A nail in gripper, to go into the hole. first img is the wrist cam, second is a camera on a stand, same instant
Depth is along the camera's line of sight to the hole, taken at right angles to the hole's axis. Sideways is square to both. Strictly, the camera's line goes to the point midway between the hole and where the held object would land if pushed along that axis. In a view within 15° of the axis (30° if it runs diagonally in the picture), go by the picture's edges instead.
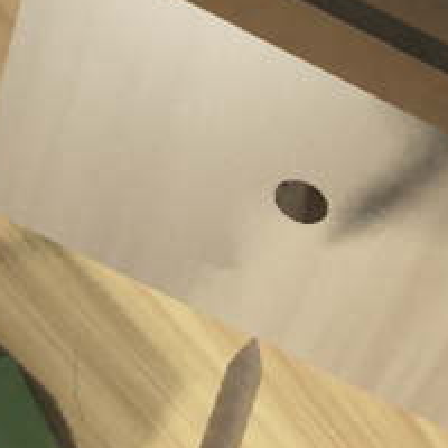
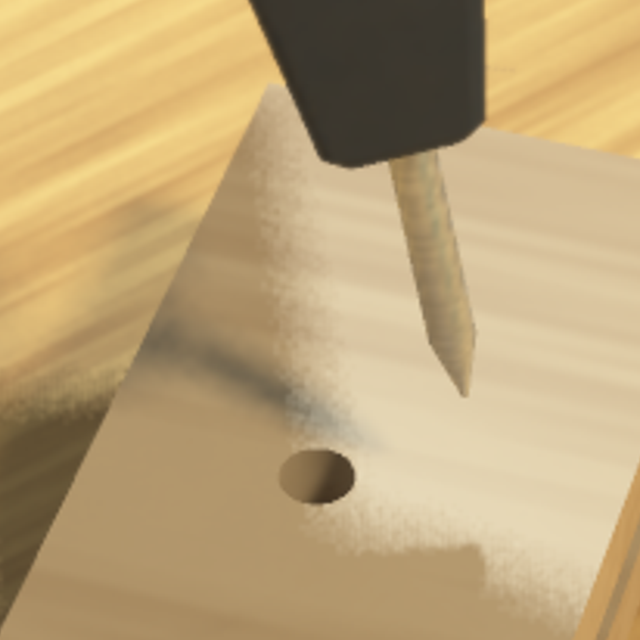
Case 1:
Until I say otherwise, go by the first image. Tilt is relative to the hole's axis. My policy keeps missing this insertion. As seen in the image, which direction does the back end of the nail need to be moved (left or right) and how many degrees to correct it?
Left, 6 degrees
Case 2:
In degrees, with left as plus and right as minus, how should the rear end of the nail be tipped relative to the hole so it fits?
+6°
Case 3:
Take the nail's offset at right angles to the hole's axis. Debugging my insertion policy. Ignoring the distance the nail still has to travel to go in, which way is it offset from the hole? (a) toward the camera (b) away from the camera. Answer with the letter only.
b
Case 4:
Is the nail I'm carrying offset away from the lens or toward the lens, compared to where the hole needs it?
It's offset away from the lens.
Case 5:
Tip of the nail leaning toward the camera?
No
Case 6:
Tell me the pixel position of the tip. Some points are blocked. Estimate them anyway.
(255, 339)
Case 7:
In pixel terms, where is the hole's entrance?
(301, 202)
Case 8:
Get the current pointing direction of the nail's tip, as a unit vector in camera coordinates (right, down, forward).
[0.00, -0.47, 0.88]
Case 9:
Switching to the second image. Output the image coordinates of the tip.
(465, 396)
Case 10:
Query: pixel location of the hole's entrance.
(316, 476)
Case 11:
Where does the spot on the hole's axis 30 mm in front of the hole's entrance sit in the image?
(312, 82)
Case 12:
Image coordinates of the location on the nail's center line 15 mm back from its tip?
(416, 172)
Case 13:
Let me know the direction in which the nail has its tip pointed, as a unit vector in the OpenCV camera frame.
[0.21, 0.77, 0.60]
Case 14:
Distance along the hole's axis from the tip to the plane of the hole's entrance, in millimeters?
7.5 mm
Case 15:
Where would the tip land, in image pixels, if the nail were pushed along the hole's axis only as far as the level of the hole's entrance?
(462, 487)
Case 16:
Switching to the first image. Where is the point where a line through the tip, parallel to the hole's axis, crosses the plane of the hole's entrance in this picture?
(289, 275)
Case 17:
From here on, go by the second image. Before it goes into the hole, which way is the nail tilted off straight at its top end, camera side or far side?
Far side
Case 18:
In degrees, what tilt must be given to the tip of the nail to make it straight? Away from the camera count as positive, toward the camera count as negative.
+11°
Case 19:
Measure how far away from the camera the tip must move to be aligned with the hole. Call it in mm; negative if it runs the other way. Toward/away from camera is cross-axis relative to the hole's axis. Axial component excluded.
0.8
